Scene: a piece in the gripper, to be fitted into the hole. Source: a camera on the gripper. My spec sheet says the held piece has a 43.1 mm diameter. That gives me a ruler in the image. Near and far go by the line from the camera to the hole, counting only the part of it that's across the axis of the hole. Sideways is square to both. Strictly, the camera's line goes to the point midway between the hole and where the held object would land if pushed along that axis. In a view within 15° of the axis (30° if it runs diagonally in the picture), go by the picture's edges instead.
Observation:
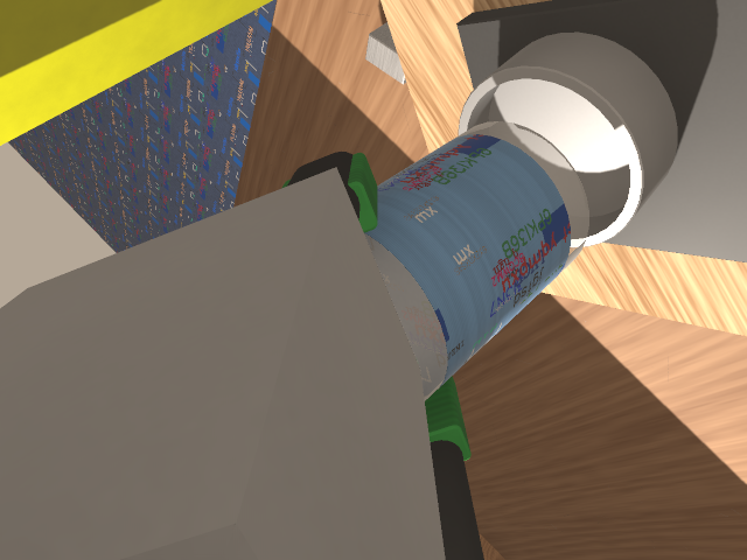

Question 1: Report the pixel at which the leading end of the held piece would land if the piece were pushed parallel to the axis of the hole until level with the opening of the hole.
[550, 164]
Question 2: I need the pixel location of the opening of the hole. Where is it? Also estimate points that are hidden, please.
[541, 164]
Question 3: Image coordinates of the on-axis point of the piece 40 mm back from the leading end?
[416, 275]
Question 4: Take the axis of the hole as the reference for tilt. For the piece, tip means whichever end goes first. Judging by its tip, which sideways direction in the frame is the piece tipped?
Right
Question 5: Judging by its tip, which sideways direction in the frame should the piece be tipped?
Left
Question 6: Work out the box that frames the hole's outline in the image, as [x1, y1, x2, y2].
[466, 79, 630, 239]
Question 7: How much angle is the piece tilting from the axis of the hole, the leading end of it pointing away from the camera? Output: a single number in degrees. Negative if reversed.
4
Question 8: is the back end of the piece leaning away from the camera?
no
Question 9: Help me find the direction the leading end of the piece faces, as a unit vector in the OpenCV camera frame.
[0.68, -0.51, 0.53]
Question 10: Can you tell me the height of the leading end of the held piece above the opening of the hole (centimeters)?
1.77 cm
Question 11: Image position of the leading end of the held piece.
[515, 198]
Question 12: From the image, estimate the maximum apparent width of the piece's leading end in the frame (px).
151 px
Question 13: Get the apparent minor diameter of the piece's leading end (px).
114 px
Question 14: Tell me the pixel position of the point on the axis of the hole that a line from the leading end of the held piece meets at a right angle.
[507, 199]
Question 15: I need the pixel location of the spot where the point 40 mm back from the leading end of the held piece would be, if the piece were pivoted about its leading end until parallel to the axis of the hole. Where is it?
[423, 292]
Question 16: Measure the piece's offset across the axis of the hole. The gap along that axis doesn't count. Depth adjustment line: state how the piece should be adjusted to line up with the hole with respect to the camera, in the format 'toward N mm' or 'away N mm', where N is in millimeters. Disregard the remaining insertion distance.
away 2.4 mm
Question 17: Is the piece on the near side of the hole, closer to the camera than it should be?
Yes
